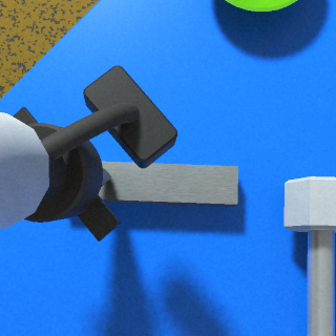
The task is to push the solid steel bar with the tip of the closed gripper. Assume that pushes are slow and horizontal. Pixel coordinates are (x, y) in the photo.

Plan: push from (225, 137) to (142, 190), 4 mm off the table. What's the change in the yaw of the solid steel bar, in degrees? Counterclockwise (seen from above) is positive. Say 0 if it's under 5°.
-18
